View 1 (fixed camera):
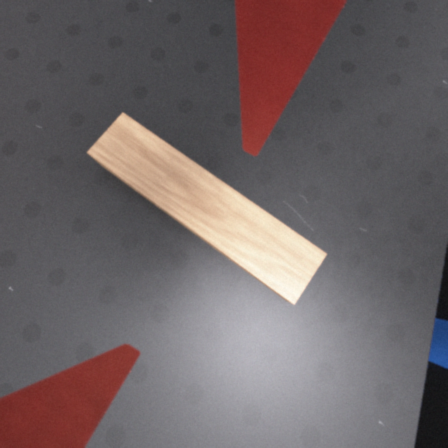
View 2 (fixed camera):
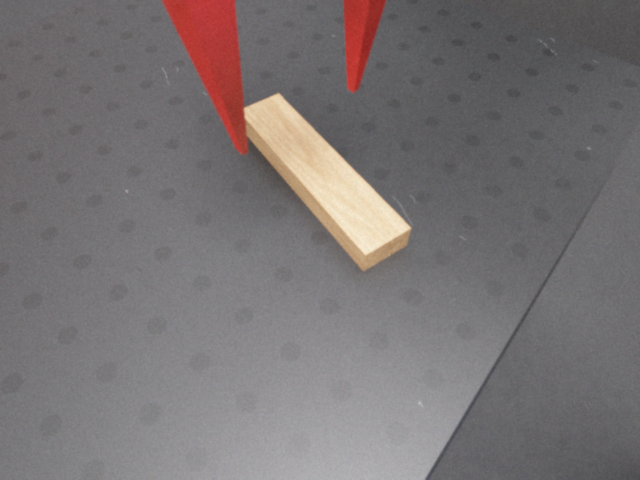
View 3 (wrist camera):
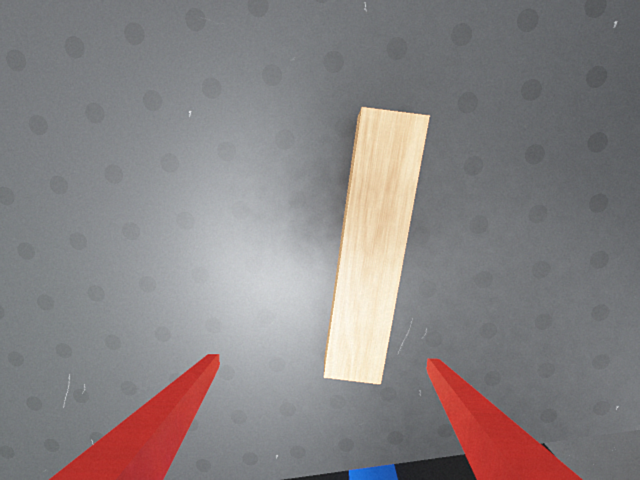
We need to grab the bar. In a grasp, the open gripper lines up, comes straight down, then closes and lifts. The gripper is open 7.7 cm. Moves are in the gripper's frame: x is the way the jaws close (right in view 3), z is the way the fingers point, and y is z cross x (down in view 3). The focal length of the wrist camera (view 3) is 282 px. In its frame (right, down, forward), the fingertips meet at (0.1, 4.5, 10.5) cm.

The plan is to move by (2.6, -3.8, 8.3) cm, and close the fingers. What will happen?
It's held firmly, and lifts cleanly.

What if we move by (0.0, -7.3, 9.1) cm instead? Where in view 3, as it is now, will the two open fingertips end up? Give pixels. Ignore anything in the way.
(265, 172) and (385, 173)
